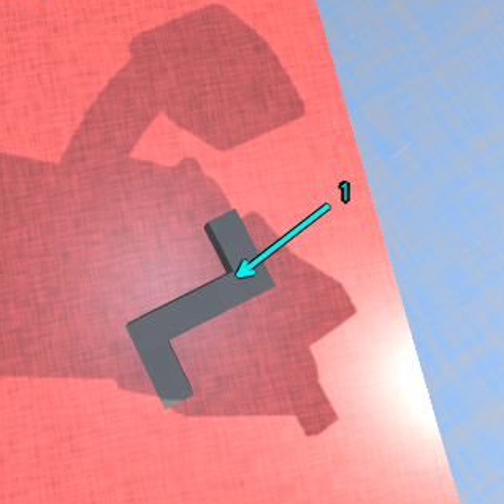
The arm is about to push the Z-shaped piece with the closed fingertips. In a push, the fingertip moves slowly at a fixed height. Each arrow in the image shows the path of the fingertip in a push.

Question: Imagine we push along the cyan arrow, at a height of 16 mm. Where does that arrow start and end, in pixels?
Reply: From (327, 206) to (239, 275)

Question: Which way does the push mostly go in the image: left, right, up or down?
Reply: left

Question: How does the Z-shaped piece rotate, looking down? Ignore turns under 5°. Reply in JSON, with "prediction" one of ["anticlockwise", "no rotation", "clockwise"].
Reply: {"prediction": "no rotation"}
